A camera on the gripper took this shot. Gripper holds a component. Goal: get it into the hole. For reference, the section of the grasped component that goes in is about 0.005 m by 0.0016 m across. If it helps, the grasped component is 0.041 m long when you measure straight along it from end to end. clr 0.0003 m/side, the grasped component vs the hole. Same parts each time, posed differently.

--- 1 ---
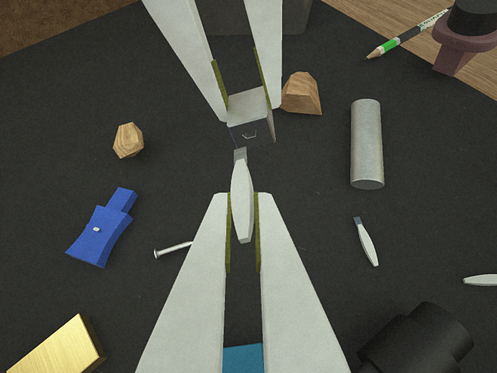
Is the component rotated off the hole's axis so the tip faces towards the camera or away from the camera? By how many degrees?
Away, 1°
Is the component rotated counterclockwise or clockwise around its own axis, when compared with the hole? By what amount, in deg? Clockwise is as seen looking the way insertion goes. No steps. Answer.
Counterclockwise, 2°
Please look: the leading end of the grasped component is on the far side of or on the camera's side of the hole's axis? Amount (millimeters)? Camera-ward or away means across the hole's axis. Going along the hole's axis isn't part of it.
Camera's side, 1.8 mm
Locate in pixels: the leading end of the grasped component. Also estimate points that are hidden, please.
[240, 149]
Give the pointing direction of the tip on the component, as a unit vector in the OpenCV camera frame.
[-0.04, -0.71, 0.70]

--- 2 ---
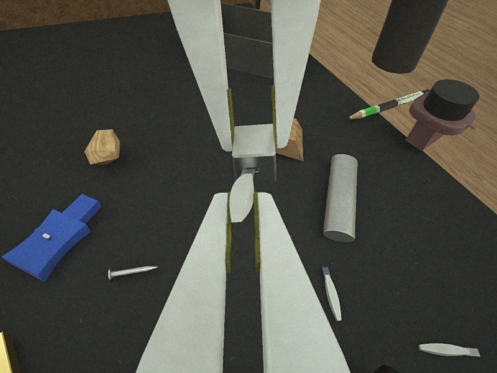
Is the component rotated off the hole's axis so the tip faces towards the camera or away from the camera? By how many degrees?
Away, 18°
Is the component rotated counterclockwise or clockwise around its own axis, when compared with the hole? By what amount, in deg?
Counterclockwise, 3°
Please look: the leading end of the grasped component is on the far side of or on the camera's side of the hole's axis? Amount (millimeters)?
Far side, 0.2 mm
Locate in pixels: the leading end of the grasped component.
[249, 170]
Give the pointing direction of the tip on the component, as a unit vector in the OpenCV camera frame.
[0.09, -0.37, 0.93]

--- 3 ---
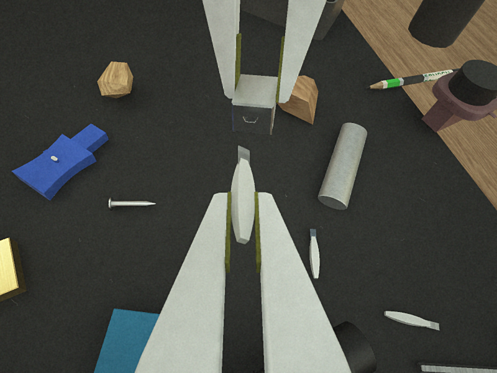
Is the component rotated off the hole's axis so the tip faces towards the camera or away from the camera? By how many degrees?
Away, 3°
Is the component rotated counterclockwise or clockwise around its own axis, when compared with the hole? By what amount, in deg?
Clockwise, 30°
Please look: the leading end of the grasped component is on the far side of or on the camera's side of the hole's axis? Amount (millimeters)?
Far side, 2.2 mm
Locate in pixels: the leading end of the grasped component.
[242, 149]
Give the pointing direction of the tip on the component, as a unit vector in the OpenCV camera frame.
[-0.01, -0.72, 0.69]

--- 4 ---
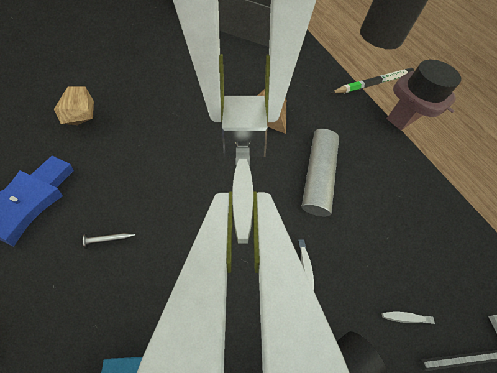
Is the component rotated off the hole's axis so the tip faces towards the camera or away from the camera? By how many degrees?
0°
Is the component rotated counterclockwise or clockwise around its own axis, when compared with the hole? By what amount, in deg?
0°
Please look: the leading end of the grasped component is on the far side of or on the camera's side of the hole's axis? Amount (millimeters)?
0.0 mm
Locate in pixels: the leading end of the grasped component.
[242, 149]
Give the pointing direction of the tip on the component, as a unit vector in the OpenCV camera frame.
[-0.01, -0.72, 0.69]
